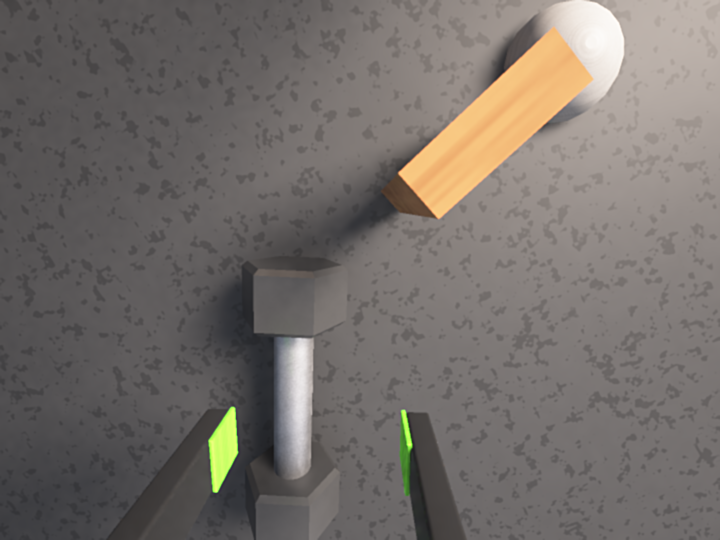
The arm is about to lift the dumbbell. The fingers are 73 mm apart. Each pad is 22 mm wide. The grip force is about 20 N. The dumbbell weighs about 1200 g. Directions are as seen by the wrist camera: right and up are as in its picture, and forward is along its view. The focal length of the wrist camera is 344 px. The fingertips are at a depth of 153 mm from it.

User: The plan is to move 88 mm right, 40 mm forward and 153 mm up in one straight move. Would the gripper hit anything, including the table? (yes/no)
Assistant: yes

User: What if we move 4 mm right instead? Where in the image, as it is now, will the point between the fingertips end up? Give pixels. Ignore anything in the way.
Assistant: (327, 431)

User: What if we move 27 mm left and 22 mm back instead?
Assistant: (239, 458)

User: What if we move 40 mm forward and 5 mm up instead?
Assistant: (326, 389)

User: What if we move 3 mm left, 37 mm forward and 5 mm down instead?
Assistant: (320, 408)
